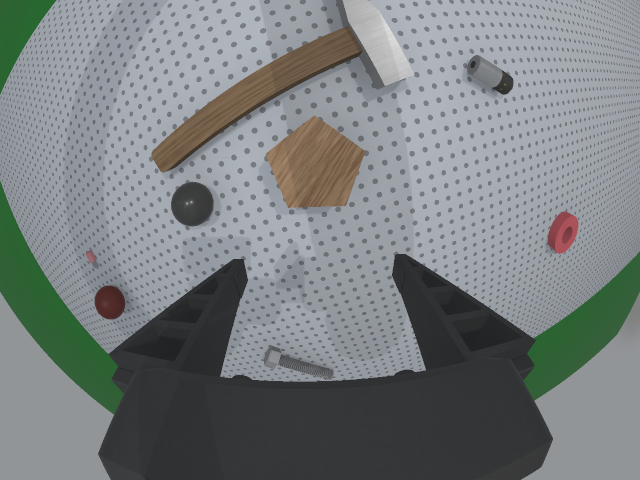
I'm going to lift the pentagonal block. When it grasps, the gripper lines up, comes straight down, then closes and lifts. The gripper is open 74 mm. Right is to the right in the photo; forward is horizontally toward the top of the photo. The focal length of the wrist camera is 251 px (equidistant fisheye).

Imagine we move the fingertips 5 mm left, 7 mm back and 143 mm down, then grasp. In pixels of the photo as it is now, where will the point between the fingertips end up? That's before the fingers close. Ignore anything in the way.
(312, 195)

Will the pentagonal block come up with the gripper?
Yes.

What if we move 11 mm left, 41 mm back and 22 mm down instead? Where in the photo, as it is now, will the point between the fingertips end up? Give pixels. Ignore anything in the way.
(301, 301)

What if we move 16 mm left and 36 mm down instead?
(292, 236)

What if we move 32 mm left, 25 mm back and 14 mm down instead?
(264, 289)

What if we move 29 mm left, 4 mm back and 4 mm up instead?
(260, 279)

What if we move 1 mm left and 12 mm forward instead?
(318, 247)

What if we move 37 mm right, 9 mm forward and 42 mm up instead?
(425, 310)

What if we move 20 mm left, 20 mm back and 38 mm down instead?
(288, 262)

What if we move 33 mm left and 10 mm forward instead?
(250, 249)
